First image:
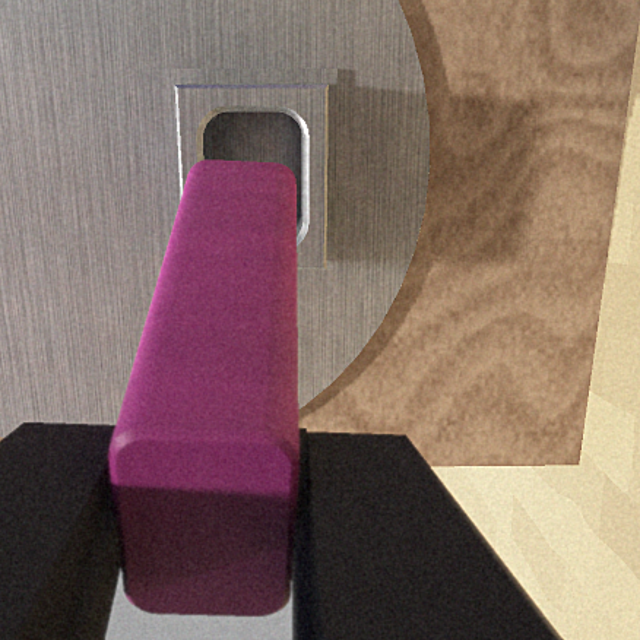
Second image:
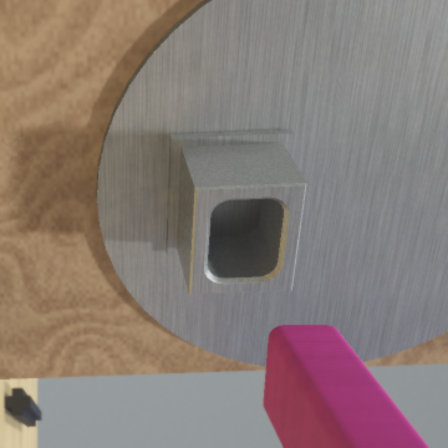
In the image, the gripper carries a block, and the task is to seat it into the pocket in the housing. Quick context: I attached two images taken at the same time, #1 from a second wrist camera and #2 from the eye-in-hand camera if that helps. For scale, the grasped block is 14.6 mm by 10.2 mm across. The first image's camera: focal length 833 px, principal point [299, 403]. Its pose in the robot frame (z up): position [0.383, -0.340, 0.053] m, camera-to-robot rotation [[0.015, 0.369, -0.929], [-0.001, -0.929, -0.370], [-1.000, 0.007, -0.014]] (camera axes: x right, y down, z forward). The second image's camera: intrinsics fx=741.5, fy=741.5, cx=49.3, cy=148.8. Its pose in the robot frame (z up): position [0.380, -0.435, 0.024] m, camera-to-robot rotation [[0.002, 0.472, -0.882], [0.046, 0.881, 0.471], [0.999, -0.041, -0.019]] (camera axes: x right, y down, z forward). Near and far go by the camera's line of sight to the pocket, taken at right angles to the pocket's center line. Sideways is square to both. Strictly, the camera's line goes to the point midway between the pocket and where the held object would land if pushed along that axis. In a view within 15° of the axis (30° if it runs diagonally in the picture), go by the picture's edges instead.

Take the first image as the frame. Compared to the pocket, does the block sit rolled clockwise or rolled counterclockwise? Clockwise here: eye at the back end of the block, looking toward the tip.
clockwise

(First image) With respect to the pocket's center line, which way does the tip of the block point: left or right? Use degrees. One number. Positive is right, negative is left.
0

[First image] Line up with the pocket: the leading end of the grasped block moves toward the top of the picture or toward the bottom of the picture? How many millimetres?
1.0 mm up

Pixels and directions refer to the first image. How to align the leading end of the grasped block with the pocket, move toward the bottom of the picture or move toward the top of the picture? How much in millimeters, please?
1.0 mm up

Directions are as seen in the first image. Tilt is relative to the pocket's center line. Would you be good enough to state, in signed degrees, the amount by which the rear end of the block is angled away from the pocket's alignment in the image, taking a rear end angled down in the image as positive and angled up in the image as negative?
+14°

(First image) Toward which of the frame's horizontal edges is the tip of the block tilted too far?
Toward the top edge
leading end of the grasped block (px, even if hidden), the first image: [241, 232]
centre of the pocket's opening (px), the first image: [253, 181]
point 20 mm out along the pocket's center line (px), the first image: [247, 203]
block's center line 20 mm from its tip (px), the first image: [229, 338]
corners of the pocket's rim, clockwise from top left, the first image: [201, 112], [303, 111], [303, 246], [206, 247]
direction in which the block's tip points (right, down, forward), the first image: [-0.01, -0.58, 0.81]
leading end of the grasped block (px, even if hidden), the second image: [299, 369]
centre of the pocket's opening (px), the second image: [245, 242]
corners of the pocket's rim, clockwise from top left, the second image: [212, 203], [287, 200], [277, 278], [207, 281]
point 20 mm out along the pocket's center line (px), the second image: [275, 314]
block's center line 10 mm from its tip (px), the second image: [324, 409]
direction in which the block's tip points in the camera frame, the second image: [0.00, -0.25, 0.97]
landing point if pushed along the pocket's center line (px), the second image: [246, 237]
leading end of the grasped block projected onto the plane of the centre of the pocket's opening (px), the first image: [253, 188]
